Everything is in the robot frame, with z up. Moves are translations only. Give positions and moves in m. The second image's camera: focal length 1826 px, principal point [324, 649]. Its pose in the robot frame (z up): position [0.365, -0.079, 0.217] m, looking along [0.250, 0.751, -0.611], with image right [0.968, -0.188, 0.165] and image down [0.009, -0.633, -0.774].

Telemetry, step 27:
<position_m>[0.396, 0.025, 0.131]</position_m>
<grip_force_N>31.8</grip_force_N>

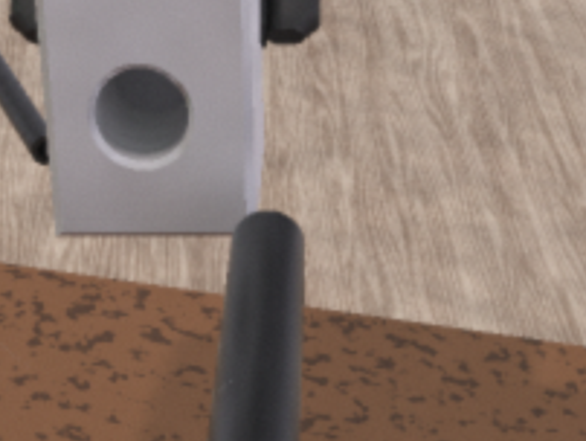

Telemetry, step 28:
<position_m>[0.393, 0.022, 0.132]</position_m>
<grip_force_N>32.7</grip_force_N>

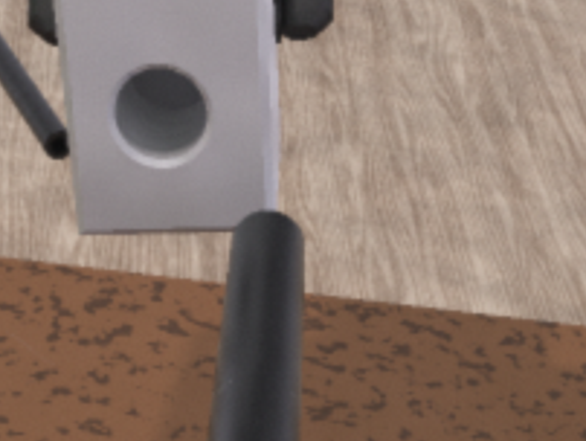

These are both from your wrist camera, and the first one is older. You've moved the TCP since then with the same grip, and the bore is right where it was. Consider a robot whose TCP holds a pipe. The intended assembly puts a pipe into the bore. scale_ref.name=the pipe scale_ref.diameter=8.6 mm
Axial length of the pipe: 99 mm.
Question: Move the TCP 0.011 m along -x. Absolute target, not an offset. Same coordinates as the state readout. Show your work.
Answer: Now at [0.393, 0.022, 0.132]
Move by [-0.011, 0.000, 0.000]
x: 0.393 - 0.011 = 0.382
y: 0.022 + 0.000 = 0.022
z: 0.132 + 0.000 = 0.132
Final answer: [0.382, 0.022, 0.132]
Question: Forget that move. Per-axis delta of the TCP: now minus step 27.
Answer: [-0.003, -0.003, 0.001]
